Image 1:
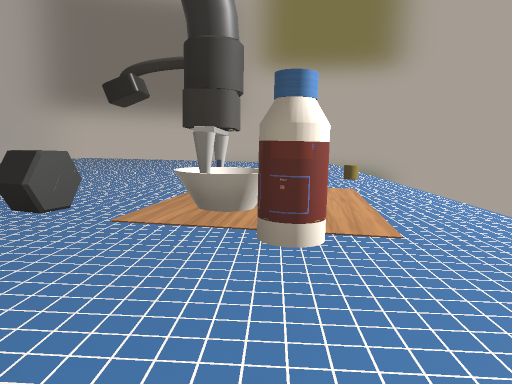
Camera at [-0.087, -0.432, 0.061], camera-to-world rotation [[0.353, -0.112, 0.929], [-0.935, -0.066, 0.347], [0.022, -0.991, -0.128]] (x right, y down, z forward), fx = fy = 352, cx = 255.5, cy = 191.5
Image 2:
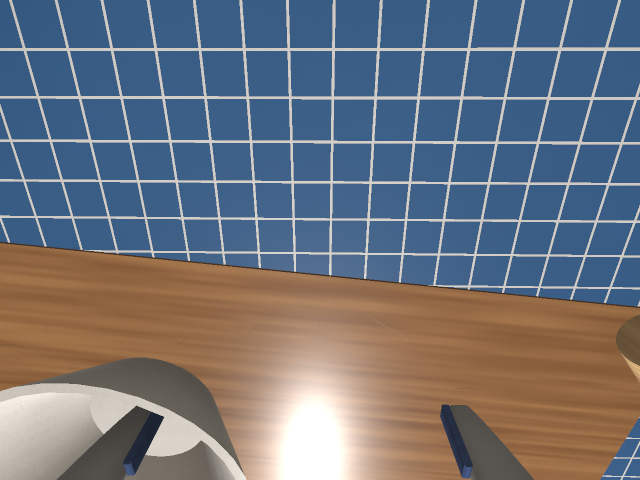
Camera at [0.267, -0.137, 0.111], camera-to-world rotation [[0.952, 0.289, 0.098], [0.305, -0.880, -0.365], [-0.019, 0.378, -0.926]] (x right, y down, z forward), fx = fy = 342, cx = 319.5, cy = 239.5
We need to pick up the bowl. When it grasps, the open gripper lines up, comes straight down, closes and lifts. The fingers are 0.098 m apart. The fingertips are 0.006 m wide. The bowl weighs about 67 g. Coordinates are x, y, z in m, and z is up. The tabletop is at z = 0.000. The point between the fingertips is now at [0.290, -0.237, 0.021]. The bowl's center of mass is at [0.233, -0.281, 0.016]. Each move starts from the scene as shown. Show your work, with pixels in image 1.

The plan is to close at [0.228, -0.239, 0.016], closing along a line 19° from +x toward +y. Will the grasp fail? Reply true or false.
Open fingertips: [175, 195] and [196, 183]
Their height above the table: 0.016 m
Way in: clear.
The fingers overlap it by 0.021 m from their tips.
They meet a corner or a slope.
That's too steep for friction to hold.
Answer: true

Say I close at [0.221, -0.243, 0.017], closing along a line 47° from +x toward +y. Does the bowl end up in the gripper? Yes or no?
Open fingertips: [175, 184] and [202, 195]
Their height above the table: 0.017 m
Way in: a finger hits the bowl at [200, 173].
Answer: No
